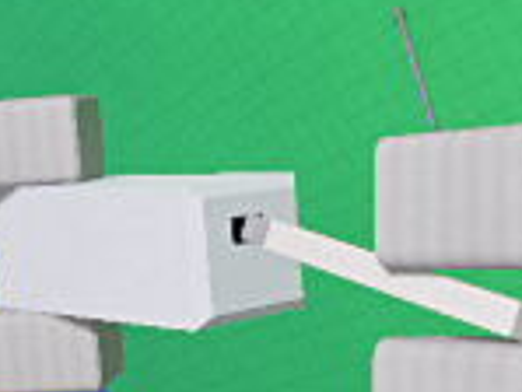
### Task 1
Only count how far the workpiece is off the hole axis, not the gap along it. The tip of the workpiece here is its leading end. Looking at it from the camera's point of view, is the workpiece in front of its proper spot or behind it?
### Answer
front
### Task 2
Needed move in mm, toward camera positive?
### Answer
-9.6 mm
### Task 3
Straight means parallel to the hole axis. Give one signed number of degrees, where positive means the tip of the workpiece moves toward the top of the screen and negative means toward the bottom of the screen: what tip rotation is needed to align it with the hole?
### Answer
-11
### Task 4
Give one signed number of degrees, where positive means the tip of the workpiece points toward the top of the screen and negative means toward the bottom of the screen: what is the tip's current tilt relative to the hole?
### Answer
11
